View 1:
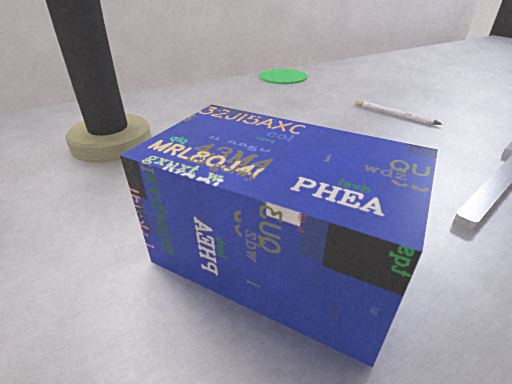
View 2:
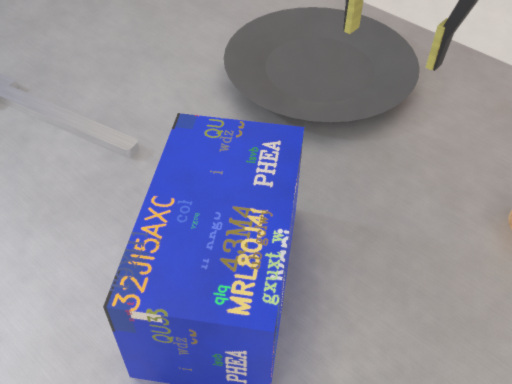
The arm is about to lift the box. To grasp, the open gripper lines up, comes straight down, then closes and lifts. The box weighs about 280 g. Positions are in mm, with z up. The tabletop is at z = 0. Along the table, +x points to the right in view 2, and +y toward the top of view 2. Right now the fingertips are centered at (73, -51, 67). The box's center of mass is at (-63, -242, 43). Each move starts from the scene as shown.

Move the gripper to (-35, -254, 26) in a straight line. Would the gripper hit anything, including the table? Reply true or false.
true

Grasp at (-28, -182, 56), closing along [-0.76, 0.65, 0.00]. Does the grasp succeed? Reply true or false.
false

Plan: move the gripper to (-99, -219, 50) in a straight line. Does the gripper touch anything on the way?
Yes.
